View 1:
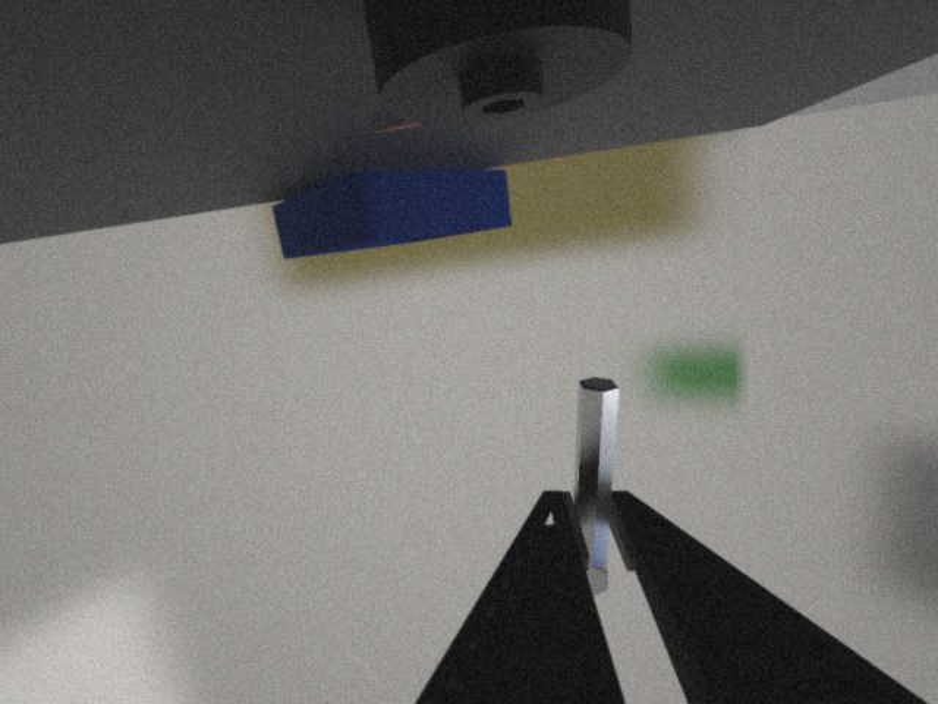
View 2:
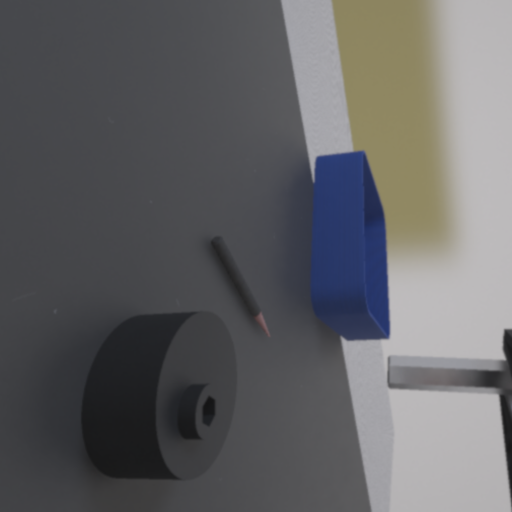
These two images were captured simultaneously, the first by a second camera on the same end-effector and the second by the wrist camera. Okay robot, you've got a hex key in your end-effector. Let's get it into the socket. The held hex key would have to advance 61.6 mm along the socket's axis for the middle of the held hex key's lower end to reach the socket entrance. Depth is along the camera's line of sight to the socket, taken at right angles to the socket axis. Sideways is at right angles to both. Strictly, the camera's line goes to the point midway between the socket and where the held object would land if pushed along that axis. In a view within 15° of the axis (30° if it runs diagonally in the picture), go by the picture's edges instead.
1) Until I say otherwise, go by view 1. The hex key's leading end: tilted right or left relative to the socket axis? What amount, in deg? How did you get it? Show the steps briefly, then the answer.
Leading end at (598, 382)
50 mm back along its center line: (588, 560)
If it were straight, that would be at (611, 564)
The difference has a component of 23.1 px left
At about 3.94 px/mm, that's 23.1 / 3.94 = 5.9 mm
Its tail end leans asin(5.9 / 50) = 7° that way, so its leading end points right
So: 7° right
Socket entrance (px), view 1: (503, 106)
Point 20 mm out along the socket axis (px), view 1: (514, 207)
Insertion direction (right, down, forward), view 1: [-0.14, -0.96, -0.24]
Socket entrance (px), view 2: (209, 411)
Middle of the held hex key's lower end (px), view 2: (387, 371)
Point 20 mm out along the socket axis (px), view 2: (265, 410)
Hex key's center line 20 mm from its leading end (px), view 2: (457, 375)
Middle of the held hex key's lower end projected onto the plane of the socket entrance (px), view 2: (196, 376)
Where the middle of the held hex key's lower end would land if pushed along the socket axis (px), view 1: (577, 92)
